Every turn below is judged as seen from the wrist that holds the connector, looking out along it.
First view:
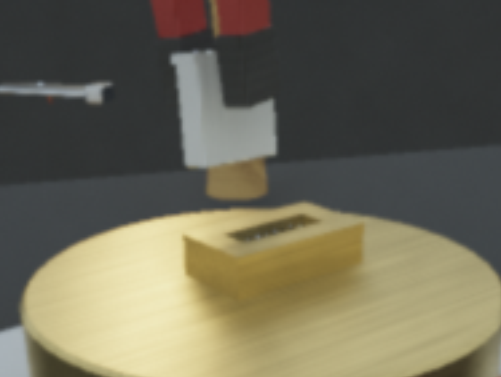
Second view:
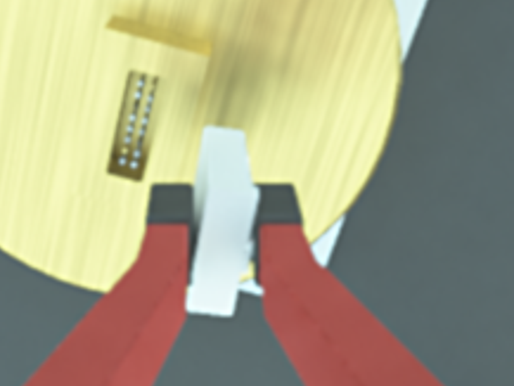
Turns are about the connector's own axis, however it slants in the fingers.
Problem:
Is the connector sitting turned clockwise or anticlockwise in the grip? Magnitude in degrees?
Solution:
clockwise, 9°
